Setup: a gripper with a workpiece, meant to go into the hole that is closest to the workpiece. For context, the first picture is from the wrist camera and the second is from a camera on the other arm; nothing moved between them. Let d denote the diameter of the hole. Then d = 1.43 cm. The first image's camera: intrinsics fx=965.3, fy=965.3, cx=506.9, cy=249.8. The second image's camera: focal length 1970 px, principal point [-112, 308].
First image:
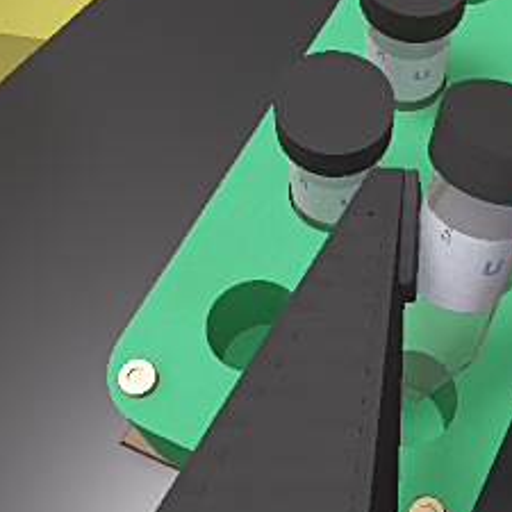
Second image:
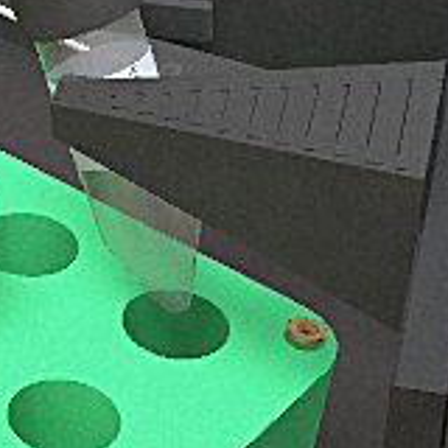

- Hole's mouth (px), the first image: [408, 397]
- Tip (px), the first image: [413, 392]
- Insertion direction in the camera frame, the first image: [-0.16, 0.39, 0.91]
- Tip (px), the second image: [178, 307]
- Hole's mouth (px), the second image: [175, 323]
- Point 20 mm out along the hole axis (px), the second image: [197, 202]
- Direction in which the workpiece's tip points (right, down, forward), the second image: [0.34, 0.86, 0.37]
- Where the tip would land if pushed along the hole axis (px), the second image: [175, 321]
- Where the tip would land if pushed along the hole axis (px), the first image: [411, 397]
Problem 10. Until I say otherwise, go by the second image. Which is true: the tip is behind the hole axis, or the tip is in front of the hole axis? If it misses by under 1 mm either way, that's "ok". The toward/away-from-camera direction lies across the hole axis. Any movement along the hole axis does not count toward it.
ok
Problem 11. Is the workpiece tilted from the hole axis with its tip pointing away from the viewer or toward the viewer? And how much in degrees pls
12° toward
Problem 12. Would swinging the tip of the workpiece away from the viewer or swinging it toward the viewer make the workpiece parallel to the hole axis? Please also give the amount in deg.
12° away
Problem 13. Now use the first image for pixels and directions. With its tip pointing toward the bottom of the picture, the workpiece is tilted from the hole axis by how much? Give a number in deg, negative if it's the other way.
26
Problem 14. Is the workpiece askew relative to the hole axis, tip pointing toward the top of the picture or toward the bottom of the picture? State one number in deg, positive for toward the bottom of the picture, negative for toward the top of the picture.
26
